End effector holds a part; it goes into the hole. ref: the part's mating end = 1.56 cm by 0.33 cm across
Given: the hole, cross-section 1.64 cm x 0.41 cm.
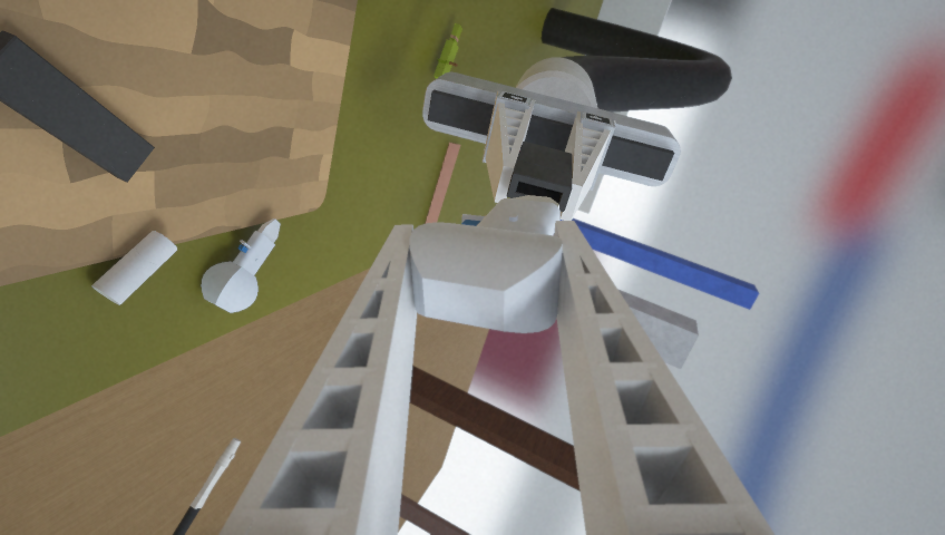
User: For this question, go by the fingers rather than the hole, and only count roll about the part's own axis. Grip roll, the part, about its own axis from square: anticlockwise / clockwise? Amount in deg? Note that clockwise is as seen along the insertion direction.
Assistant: 1° clockwise
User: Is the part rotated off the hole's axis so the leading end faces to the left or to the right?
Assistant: Right
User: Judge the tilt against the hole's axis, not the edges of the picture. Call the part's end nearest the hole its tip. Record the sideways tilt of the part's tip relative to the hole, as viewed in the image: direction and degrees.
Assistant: Right, 10°
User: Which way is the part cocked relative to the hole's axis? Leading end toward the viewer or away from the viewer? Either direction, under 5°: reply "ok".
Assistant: ok
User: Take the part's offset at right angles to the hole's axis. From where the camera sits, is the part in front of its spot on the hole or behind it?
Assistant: in front
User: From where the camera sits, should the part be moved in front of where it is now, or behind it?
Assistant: behind
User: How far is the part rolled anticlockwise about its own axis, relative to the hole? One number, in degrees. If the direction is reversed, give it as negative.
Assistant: +14
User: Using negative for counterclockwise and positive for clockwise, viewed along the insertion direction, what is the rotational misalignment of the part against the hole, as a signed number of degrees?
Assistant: -14°
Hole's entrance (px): [538, 192]
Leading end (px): [538, 198]
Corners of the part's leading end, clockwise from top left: [528, 195], [549, 197], [549, 201], [528, 199]
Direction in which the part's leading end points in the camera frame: [0.34, -0.43, 0.83]
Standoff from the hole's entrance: 29.6 mm
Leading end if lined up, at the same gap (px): [533, 225]
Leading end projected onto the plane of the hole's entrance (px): [543, 168]
